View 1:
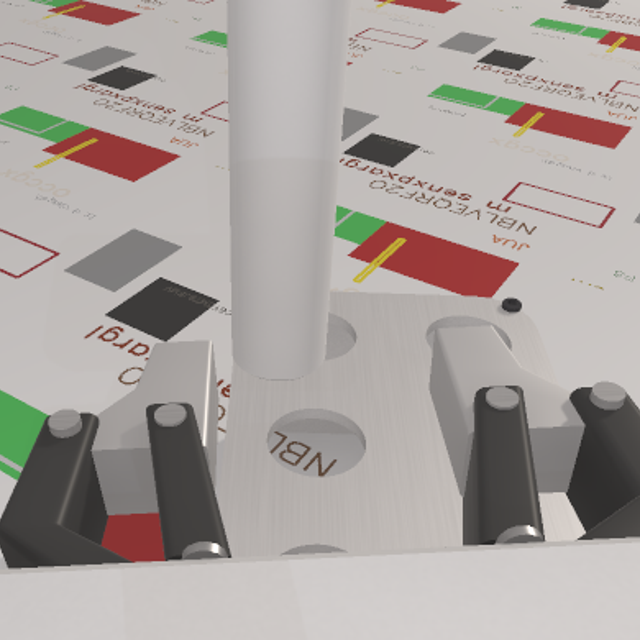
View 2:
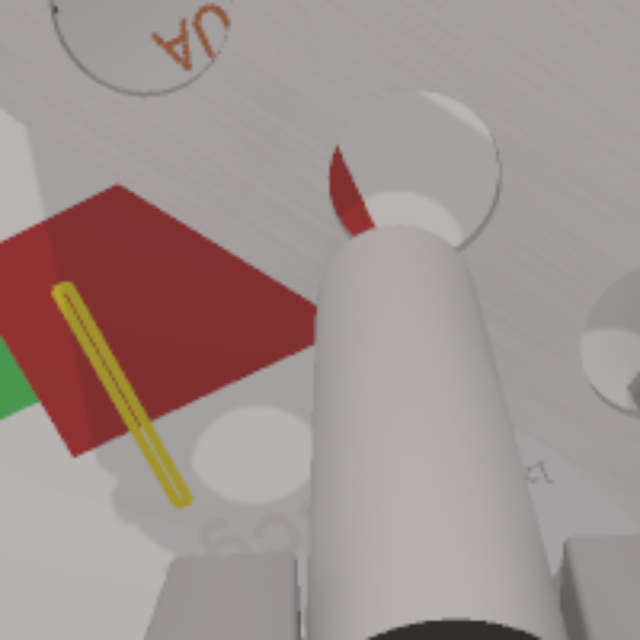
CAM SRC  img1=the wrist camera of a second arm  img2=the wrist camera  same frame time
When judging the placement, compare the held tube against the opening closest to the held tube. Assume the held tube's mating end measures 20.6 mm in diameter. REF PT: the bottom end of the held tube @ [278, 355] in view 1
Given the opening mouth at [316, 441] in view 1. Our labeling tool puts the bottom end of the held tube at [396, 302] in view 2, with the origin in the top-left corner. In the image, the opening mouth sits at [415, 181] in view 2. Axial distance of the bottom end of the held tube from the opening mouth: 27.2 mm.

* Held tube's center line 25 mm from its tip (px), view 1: [281, 254]
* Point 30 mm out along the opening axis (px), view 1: [324, 342]
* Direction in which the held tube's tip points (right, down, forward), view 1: [-0.02, 0.78, 0.62]
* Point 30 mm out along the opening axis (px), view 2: [431, 237]
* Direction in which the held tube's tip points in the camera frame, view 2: [0.01, -0.47, 0.88]
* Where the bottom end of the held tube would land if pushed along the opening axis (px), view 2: [385, 246]
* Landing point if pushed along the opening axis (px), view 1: [275, 443]
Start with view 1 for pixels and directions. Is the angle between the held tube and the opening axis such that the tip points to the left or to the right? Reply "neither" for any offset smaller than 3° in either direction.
neither
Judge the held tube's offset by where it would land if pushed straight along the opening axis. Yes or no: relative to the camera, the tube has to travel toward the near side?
No
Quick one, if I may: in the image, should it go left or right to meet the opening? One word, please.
right
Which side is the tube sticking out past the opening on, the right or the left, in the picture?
left
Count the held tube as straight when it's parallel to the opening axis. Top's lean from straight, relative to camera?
2° away from the camera.
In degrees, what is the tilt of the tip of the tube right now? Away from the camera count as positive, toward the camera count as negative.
-2°
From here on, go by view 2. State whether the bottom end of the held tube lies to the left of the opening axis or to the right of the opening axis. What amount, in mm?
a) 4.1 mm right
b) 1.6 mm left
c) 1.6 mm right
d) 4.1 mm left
d
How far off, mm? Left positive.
4.1 mm
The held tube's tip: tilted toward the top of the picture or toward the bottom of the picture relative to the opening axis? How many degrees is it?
Down, 1°
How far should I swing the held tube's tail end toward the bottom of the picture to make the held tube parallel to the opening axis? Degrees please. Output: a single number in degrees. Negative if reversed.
+1
